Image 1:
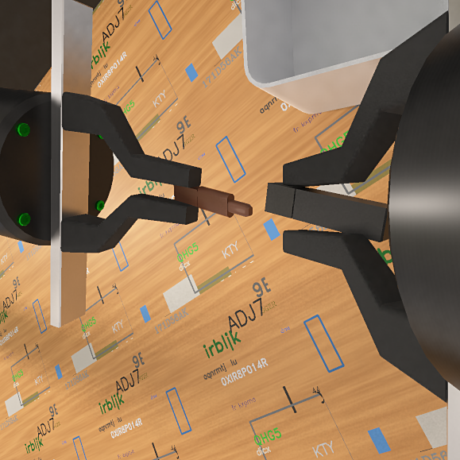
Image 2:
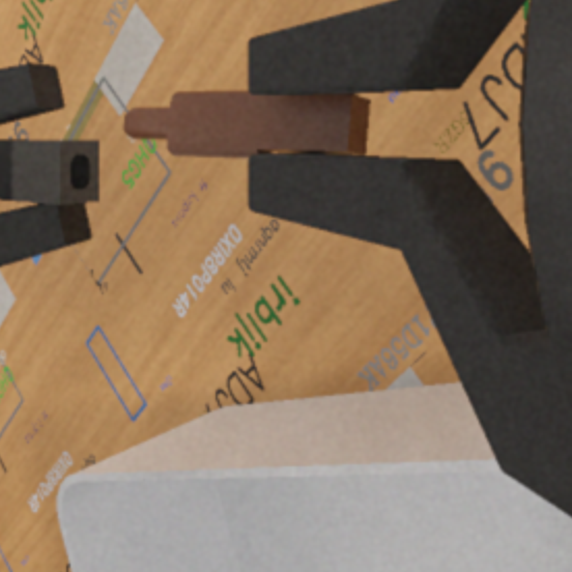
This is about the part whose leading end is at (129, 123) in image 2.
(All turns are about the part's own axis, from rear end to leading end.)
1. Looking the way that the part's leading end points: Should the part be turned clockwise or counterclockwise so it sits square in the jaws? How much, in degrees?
Counterclockwise, 8°
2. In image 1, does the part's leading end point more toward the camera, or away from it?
Toward
